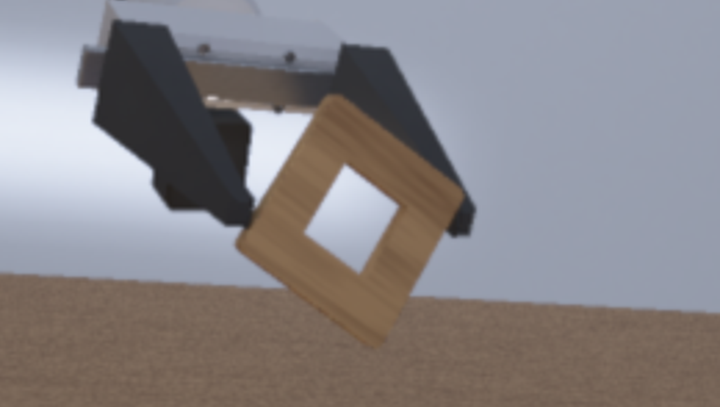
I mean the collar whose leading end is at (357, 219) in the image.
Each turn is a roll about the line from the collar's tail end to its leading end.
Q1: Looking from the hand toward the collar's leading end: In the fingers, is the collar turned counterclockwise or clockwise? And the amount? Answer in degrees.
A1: 30.5° counterclockwise
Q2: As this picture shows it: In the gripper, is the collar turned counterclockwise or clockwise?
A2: Clockwise
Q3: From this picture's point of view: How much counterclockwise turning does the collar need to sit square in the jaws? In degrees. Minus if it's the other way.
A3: +30.5
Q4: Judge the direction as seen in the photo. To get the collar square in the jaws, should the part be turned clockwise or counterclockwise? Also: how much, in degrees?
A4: 30.5° counterclockwise
